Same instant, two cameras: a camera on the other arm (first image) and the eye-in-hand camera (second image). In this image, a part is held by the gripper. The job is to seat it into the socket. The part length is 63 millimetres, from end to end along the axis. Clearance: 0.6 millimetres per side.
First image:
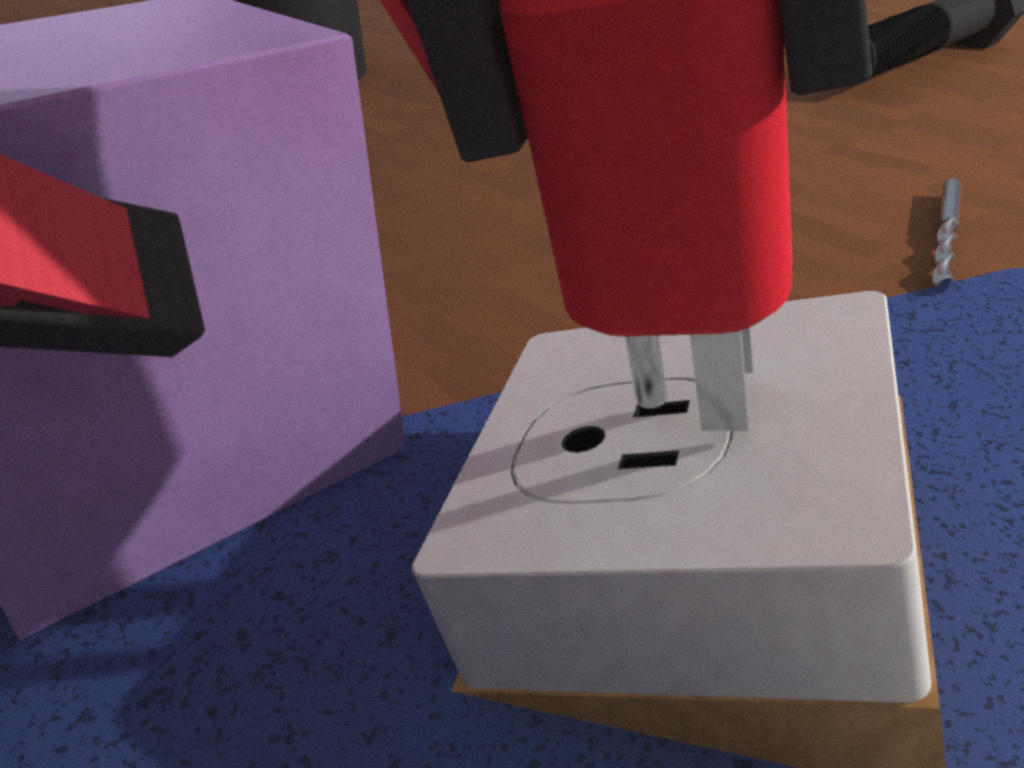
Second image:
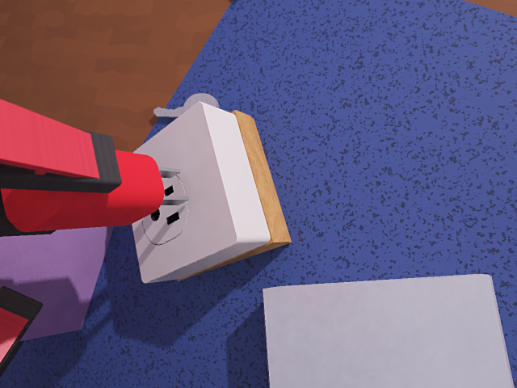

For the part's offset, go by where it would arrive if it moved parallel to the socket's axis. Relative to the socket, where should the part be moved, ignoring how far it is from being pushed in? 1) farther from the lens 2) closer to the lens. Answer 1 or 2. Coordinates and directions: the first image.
2
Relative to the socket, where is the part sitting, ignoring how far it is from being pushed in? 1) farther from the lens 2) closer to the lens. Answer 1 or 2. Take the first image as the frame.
1
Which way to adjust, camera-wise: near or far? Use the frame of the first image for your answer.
Near.
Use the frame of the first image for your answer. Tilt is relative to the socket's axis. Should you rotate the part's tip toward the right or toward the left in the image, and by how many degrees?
Toward the right, 4°
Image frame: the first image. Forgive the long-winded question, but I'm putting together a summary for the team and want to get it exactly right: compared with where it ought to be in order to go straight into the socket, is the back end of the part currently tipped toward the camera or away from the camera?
Toward
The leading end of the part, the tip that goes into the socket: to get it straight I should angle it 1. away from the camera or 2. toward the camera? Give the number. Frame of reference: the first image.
2
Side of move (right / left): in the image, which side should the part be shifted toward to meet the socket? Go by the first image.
Left
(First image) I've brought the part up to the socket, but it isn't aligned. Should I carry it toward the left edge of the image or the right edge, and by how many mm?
The left edge, 11 mm
